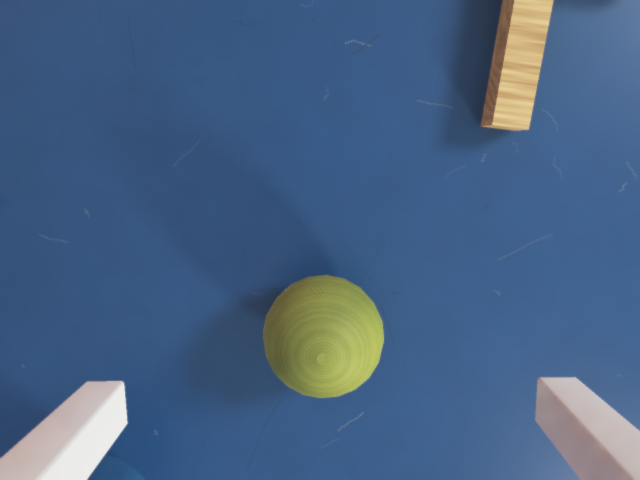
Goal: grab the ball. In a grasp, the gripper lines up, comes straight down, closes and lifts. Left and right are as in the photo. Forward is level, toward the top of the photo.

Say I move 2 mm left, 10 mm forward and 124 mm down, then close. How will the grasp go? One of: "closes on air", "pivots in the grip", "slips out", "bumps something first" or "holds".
closes on air
